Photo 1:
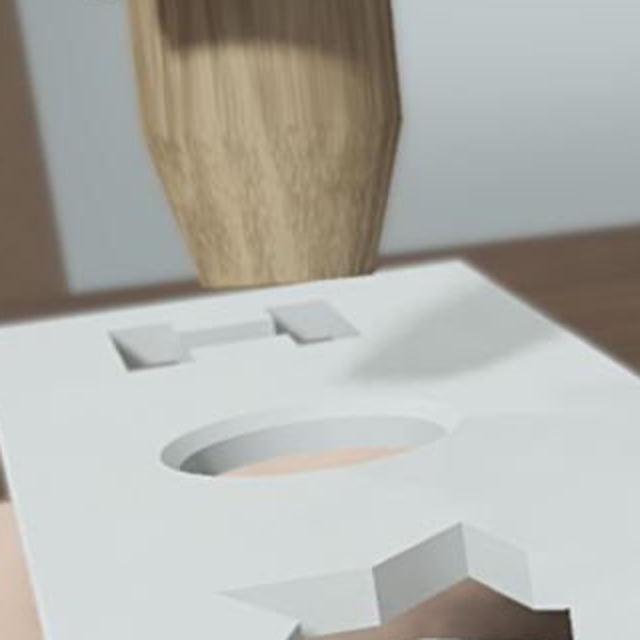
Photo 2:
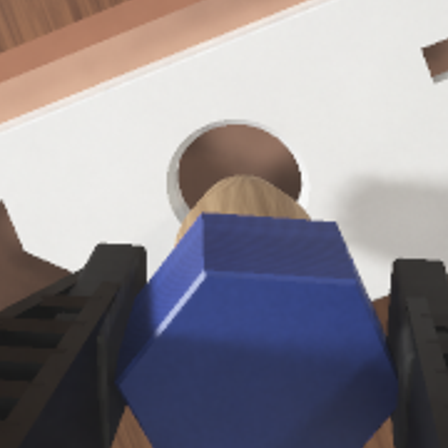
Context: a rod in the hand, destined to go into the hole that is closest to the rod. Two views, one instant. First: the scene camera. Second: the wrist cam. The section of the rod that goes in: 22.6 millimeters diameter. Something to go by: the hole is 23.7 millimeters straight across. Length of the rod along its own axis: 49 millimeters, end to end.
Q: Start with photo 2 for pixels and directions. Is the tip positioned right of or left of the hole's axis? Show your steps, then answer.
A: Tip at [242, 215], hole at [237, 187]
Gap along the axis ≈ 13.7 mm
Pushed straight in, it lands at [249, 185]
Its miss has a component of 10.9 px right
Scale that way ≈ 5.42 px/mm
Offset = 10.9 / 5.42 = 2.0 mm
Answer: Right
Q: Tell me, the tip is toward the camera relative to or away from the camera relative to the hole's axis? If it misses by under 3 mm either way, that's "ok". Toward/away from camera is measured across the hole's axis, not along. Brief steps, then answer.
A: Photo 2: tip at [242, 215], hole at [237, 187]
Photo 1: tip at [289, 281], hole at [312, 434]
Let g be the gap along the axis, d the offset away from photo 2's camera, and s the offset to the right in photo 2
s ≈ 2.0 mm
In photo 2 it looks 4.4 mm out along the axis: 0.4 g + 0.92 d - 0.01 s = 4.4
In photo 1 it looks 13.8 mm out along the axis: 0.97 g - 0.11 d + 0.2 s = 13.8
Solving: g = 13.7 mm, d = -1.1 mm
Answer: ok
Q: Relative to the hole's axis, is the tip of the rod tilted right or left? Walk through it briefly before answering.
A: Tip at [242, 215]
30 mm back along its center line: [254, 307]
If it were straight, that would be at [220, 306]
The difference has a component of 32.9 px right
At about 7.27 px/mm, that's 32.9 / 7.27 = 4.5 mm
Its back end leans asin(4.5 / 30) = 9° that way, so its tip points left
Answer: Left
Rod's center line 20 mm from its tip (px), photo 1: [265, 52]
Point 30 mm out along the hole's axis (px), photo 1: [260, 98]
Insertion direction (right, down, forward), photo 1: [0.08, 0.95, 0.30]
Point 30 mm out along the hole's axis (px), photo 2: [217, 262]
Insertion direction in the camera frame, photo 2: [0.03, -0.31, 0.95]
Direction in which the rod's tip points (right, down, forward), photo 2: [-0.12, -0.32, 0.94]
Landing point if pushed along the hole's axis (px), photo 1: [312, 428]
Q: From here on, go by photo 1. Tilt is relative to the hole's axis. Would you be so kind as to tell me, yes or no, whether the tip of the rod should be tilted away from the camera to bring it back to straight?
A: Yes
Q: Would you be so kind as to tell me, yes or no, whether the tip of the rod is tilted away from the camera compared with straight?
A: No
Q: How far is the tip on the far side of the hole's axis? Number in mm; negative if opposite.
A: 2.2
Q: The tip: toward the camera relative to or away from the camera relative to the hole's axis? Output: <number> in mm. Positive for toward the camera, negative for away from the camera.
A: -2.2
